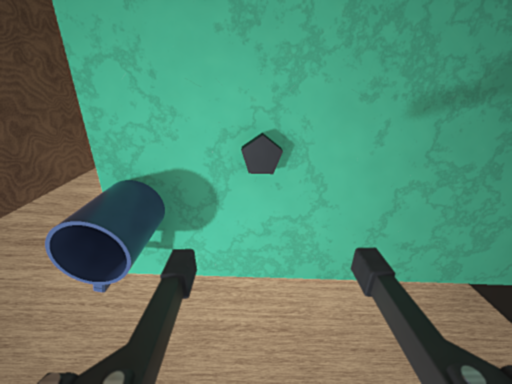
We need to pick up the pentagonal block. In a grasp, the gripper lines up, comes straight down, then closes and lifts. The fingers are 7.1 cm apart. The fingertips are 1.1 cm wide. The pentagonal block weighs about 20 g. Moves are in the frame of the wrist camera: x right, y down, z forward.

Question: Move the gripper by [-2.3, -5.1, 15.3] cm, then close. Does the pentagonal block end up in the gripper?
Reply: No.

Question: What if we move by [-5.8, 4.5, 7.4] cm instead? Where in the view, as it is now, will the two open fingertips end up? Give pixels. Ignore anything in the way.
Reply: [146, 289] and [238, 288]

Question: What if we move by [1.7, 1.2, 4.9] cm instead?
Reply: [240, 256] and [345, 255]

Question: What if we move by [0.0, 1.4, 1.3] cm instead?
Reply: [203, 279] and [341, 277]

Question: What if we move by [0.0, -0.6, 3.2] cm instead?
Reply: [210, 232] and [329, 232]
